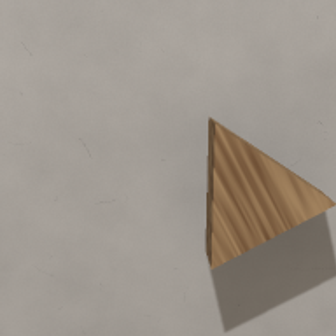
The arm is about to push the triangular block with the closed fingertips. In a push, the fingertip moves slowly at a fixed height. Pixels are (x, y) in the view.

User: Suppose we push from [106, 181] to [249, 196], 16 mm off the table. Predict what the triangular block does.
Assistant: It slides along with almost no turn.
